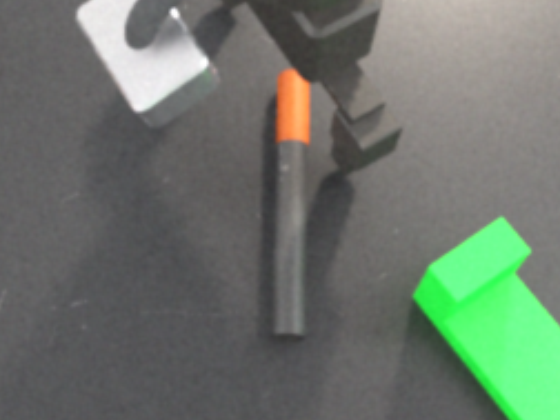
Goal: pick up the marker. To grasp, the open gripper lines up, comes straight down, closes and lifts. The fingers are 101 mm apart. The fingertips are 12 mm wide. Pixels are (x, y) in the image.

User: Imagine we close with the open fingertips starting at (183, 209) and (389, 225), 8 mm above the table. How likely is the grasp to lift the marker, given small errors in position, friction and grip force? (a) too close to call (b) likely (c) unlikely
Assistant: a
